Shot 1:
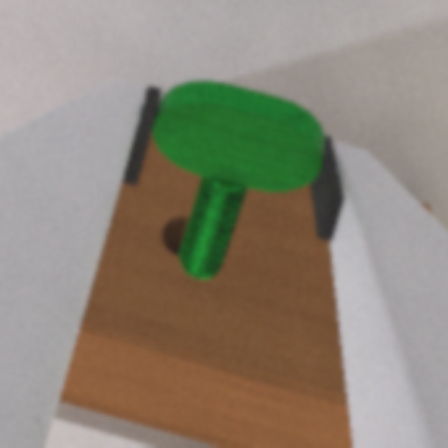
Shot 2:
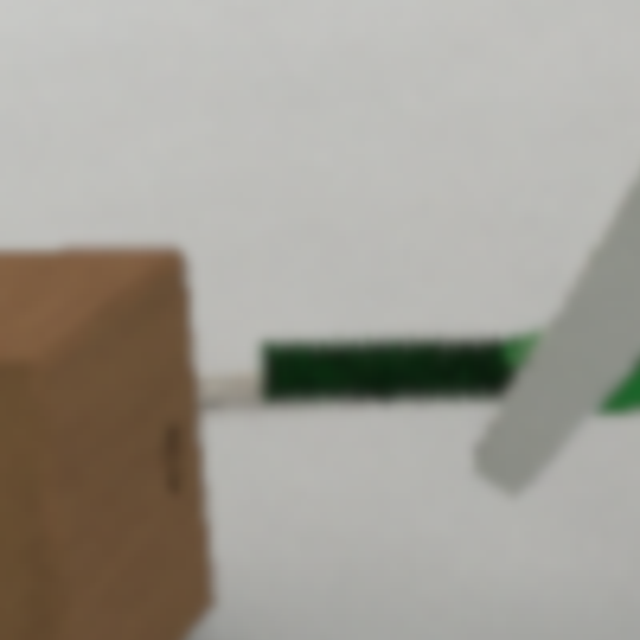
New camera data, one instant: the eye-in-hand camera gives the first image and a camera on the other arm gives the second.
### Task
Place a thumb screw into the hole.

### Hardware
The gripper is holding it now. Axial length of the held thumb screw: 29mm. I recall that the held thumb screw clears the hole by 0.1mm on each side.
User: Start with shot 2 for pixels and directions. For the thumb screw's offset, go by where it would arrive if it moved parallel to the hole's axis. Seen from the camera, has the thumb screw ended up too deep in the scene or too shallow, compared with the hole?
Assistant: Too shallow
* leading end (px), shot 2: [264, 372]
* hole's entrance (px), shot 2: [173, 459]
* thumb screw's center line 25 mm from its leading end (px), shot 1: [242, 123]
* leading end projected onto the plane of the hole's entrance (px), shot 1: [188, 294]

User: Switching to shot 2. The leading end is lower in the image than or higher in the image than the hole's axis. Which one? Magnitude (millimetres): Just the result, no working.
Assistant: higher, 6.2 mm

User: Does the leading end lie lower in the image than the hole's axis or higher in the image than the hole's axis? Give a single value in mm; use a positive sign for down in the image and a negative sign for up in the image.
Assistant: -6.2
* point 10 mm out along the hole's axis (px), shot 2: [310, 460]
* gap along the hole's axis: 7.6 mm
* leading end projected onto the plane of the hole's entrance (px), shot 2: [159, 373]
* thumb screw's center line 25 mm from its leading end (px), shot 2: [630, 367]
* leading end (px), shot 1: [201, 259]
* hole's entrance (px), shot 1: [183, 236]
